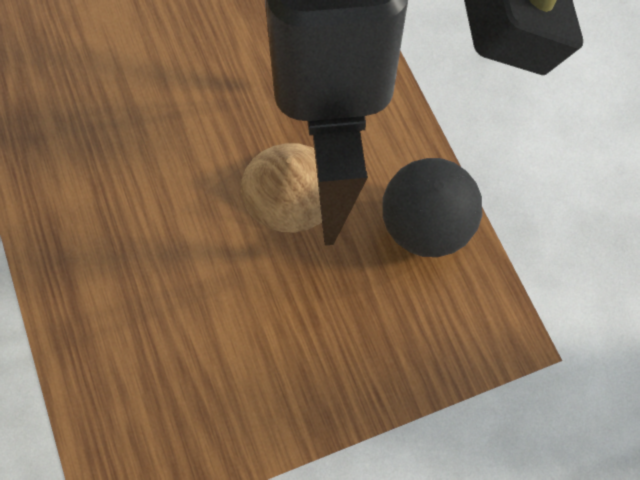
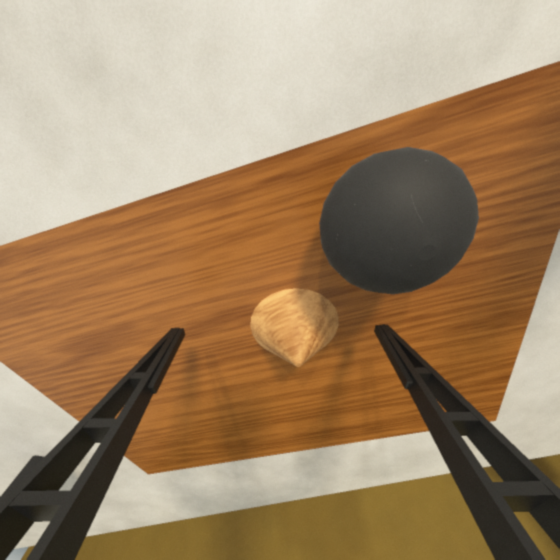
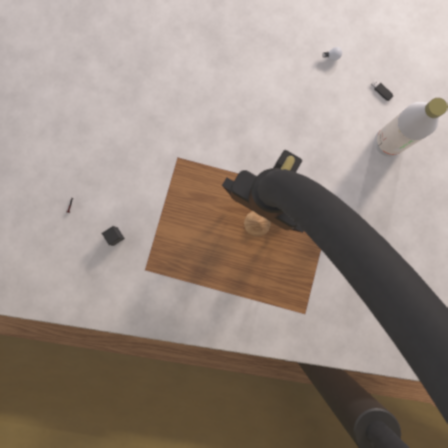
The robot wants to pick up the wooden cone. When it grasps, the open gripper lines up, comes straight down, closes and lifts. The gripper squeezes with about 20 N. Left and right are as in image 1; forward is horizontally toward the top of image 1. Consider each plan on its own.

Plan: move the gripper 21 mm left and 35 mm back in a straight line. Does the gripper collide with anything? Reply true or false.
false

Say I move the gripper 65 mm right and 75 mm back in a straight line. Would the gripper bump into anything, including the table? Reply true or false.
true
